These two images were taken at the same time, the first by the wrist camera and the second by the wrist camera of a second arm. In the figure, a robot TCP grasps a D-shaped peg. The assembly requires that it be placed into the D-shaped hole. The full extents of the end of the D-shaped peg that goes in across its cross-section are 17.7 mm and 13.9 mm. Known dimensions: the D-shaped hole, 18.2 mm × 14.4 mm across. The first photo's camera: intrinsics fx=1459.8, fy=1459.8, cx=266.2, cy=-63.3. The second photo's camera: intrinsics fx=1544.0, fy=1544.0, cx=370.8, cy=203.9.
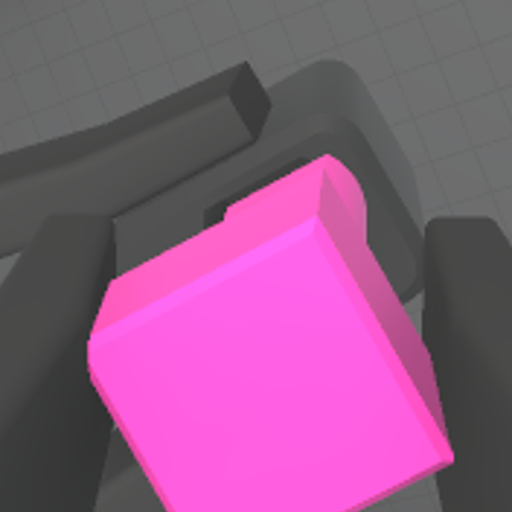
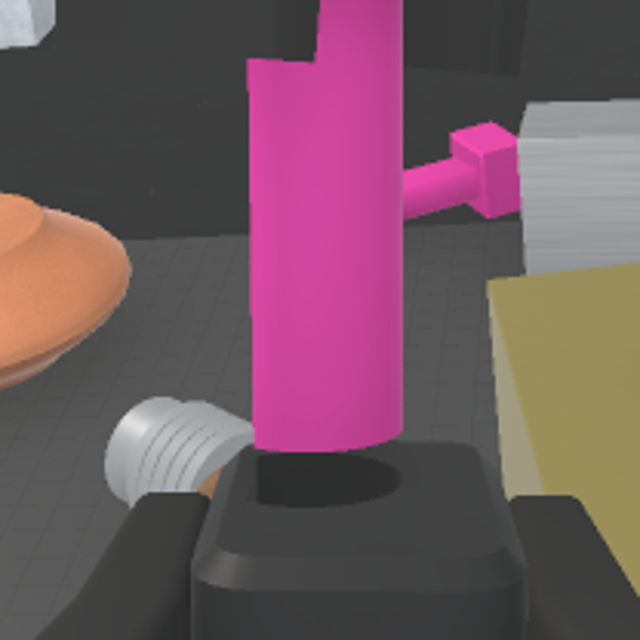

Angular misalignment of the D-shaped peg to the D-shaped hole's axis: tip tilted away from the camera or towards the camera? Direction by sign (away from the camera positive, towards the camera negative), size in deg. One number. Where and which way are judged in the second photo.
1
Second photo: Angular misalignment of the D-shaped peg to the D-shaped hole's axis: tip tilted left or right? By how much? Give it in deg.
Right, 1°
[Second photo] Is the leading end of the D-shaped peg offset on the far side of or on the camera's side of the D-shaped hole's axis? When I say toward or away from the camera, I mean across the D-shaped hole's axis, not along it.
Far side
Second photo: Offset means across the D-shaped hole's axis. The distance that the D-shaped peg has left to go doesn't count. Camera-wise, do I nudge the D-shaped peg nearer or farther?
nearer
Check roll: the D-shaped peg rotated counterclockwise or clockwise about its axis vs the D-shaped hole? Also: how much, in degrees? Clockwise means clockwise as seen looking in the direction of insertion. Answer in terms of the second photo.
Clockwise, 1°
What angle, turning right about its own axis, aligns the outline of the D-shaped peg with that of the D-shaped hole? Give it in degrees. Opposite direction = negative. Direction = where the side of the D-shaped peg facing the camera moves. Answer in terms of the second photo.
1
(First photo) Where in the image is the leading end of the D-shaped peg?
(296, 214)
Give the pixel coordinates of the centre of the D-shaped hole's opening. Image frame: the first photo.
(272, 218)
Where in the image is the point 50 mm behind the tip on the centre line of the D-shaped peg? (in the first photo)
(269, 366)
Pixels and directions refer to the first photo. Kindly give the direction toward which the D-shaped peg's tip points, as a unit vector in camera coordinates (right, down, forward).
[0.07, -0.09, 0.99]
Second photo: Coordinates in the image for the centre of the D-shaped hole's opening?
(307, 477)
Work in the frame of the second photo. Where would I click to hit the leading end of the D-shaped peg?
(311, 426)
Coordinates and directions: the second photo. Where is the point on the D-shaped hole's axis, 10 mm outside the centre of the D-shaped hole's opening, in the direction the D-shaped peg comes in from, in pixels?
(308, 373)
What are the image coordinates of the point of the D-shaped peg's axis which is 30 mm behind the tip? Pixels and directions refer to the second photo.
(308, 115)
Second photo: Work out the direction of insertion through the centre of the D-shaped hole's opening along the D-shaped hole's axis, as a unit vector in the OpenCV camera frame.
[-0.01, 0.99, 0.11]
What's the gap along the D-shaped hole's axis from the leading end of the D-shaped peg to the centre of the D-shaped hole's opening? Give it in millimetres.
4.0 mm
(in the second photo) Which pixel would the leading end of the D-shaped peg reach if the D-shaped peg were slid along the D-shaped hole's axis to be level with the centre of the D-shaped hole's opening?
(311, 467)
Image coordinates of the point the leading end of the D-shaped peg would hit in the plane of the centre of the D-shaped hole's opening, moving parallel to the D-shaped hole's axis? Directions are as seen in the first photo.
(297, 206)
